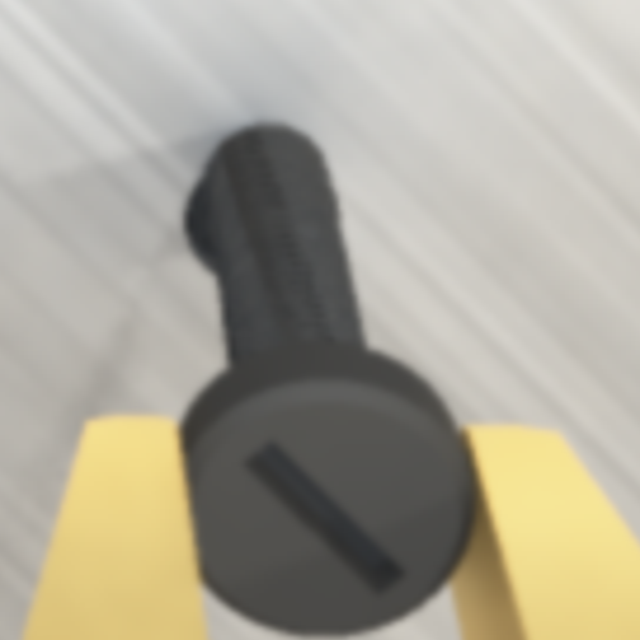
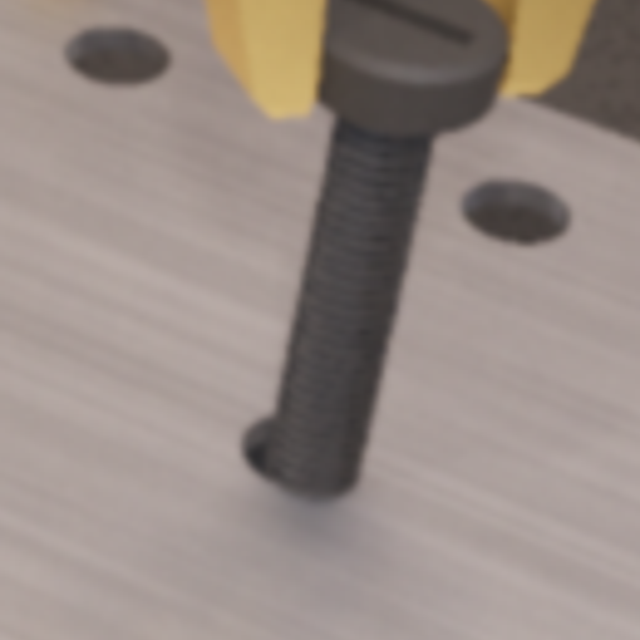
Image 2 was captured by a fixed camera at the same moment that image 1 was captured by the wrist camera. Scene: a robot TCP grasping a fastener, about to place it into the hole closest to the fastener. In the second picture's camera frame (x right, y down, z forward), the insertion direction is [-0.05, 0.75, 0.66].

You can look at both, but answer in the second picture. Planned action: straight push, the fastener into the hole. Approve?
Not yet. Swing the fastener's rear end 2° left, pivoting on its leading end. Shift the fastener 0.0009 m left and 0.0021 m farther from the camera. Then slide it straight in.
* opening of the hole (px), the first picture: (261, 219)
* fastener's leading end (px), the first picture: (266, 177)
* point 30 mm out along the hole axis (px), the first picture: (348, 535)
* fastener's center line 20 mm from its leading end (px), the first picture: (299, 369)
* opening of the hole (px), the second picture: (300, 450)
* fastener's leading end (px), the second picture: (311, 471)
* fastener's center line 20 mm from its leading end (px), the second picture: (369, 202)
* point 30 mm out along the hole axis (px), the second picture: (363, 38)
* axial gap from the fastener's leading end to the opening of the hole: 0.0003 m
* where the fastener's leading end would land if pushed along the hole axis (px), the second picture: (311, 474)
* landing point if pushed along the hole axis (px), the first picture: (265, 175)

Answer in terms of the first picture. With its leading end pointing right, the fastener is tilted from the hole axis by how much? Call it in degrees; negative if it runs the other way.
2
